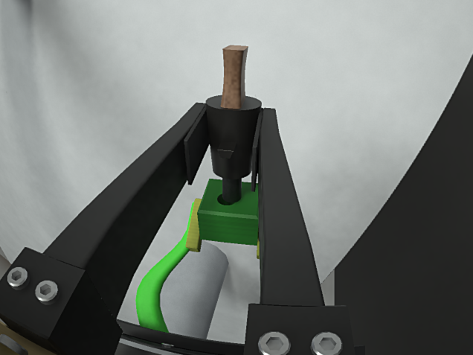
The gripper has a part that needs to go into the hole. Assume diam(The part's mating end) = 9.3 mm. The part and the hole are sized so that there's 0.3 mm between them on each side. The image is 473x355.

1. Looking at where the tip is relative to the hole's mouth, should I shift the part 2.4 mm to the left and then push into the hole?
Not yet. Swing the part's back end 6 degrees toward the viewer, pivoting on its tip. Then make that move, and slide it straight in.

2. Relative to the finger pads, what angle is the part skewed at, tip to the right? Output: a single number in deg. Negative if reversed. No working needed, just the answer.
0

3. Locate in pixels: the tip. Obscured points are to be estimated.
[231, 197]

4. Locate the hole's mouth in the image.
[227, 199]

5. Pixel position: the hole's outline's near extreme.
[227, 205]

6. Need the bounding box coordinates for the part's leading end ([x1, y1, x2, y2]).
[223, 192, 240, 202]

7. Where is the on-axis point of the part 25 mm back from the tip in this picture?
[232, 152]

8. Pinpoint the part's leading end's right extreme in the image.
[240, 197]

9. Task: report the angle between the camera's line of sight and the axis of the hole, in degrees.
50

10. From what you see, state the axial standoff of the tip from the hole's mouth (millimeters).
1.2

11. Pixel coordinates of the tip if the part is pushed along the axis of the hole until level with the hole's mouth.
[231, 199]

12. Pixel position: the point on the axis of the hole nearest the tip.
[226, 197]
